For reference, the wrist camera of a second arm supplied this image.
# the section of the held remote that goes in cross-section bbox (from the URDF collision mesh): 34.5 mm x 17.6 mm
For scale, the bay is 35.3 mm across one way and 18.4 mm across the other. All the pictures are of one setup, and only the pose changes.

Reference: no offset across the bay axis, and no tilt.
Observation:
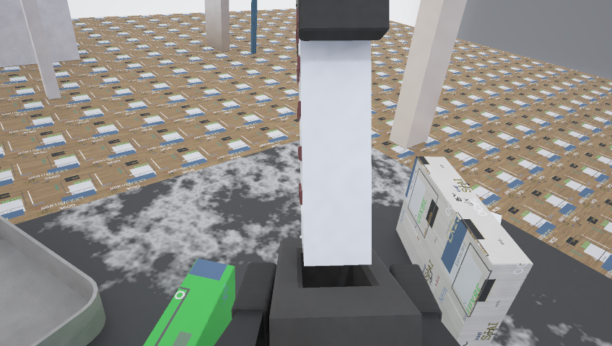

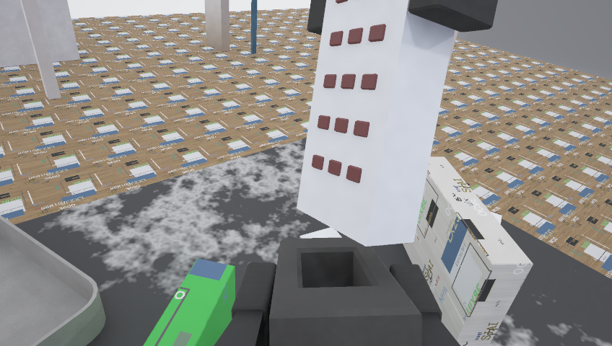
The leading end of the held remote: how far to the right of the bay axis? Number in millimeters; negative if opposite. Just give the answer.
6
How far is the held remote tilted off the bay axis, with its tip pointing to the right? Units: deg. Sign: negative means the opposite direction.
-9.4
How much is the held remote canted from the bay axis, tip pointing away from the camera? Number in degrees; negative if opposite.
3.7
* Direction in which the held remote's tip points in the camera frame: [-0.14, 0.98, 0.15]

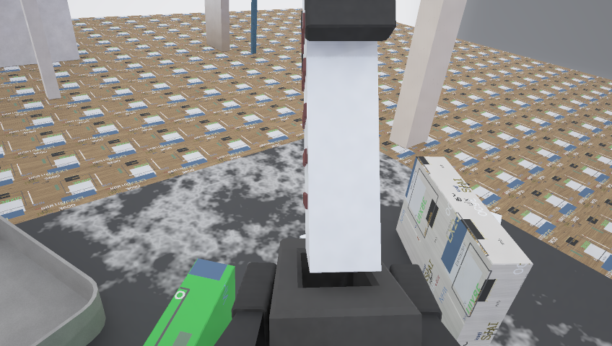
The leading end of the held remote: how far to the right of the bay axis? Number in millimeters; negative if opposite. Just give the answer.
2
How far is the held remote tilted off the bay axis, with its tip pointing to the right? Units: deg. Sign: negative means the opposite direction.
0.2
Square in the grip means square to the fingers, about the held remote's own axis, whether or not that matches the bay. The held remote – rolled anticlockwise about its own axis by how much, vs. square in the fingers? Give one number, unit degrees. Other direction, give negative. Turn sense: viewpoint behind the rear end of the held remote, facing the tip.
0.0
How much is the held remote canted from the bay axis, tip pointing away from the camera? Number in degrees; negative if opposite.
-5.5
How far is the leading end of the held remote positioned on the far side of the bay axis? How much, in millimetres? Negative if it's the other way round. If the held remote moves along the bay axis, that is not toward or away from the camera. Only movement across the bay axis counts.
-5
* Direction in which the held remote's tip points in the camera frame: [0.01, 1.00, -0.02]

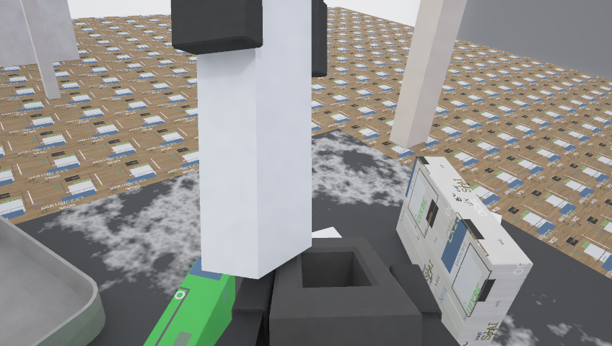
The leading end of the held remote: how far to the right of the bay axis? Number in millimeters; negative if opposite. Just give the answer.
-21
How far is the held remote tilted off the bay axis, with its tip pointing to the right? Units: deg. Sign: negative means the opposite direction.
-0.7
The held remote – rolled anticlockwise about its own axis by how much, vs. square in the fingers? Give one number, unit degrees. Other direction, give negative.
-0.5
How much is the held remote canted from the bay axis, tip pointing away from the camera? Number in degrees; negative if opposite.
0.0
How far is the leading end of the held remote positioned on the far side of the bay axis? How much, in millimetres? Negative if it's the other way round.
0
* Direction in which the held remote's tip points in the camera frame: [0.00, 1.00, 0.07]

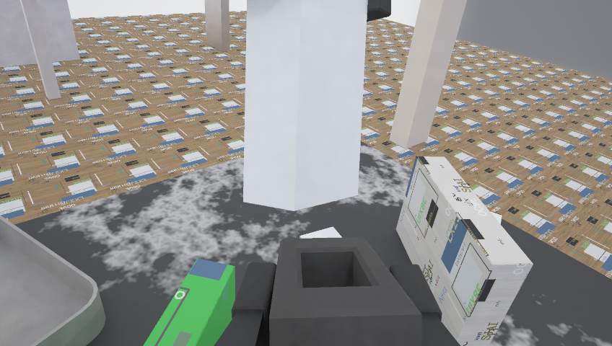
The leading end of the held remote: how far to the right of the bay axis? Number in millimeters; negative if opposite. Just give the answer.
-8
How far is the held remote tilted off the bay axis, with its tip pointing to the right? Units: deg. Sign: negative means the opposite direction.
-3.0
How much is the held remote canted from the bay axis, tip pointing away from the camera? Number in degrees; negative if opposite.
1.8
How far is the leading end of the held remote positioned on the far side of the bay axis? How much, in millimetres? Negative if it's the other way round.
0
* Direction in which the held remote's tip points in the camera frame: [-0.04, 0.99, 0.11]

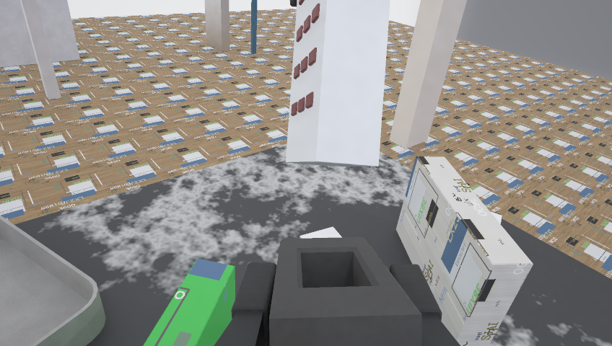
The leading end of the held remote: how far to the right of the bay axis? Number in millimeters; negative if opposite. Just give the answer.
-1
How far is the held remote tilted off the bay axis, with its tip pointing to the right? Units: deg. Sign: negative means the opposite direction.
-4.7
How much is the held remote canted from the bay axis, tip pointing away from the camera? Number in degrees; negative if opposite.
-4.6
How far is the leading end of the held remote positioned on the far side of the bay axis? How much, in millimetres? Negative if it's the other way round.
2
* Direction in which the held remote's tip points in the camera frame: [-0.07, 1.00, 0.00]

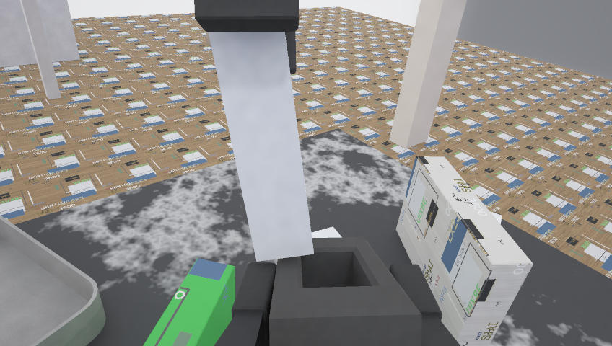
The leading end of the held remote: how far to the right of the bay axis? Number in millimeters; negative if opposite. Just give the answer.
-15
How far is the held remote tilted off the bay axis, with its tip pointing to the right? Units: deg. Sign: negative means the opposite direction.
5.9
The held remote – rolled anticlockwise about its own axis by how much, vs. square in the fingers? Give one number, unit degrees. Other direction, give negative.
-1.2
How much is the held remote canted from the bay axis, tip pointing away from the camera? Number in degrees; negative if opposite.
20.6
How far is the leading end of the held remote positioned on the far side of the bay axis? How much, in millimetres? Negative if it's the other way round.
16
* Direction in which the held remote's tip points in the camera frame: [0.12, 0.90, 0.42]

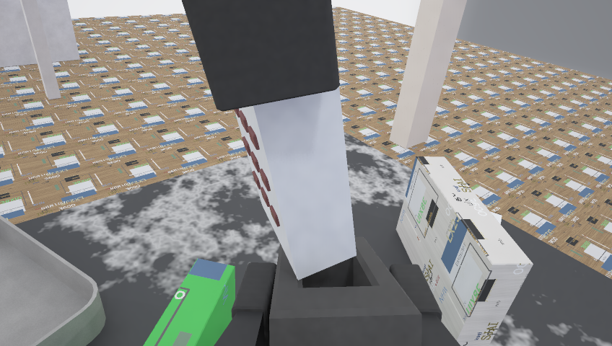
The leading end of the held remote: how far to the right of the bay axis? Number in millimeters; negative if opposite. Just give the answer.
-8
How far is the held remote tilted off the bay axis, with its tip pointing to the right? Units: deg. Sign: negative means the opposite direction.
6.8
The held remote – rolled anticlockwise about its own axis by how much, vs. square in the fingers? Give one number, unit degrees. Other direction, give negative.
14.9
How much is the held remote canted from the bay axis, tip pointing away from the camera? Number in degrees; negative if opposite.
33.3
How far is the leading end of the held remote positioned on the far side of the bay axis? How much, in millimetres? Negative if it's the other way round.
2
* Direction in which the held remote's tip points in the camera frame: [0.15, 0.78, 0.60]
